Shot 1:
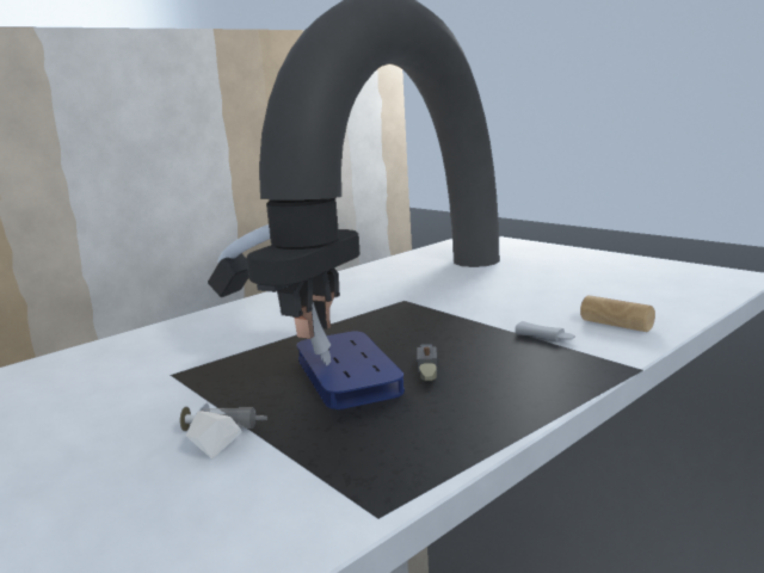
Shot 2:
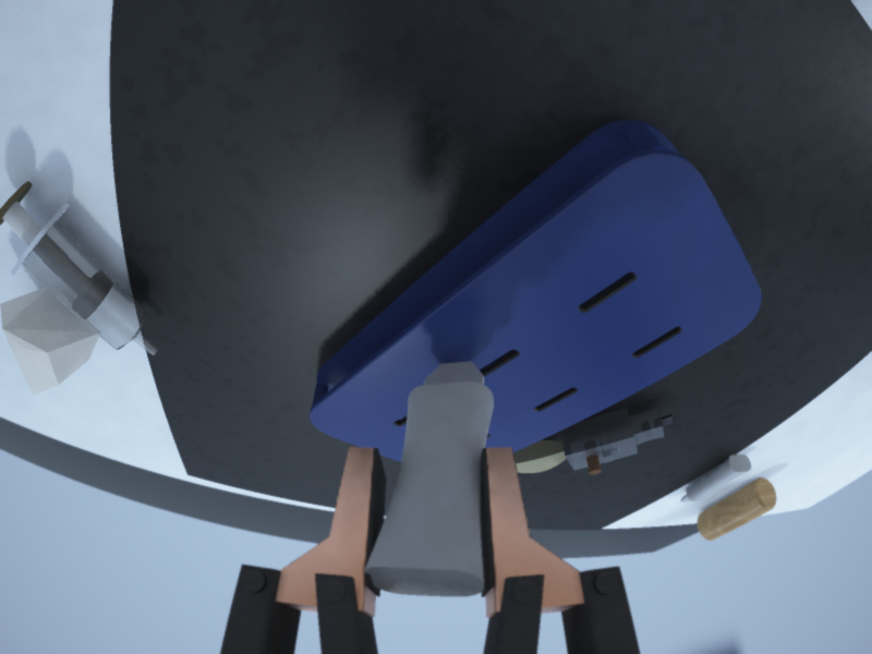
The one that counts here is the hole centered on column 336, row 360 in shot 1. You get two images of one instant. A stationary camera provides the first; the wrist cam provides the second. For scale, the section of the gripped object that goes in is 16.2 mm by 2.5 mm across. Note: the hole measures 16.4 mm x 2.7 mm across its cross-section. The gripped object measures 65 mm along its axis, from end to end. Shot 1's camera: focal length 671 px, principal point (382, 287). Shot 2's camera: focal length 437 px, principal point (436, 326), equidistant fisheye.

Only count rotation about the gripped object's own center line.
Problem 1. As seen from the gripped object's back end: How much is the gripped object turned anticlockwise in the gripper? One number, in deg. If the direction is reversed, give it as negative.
+11

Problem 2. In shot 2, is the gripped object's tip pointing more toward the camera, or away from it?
Away
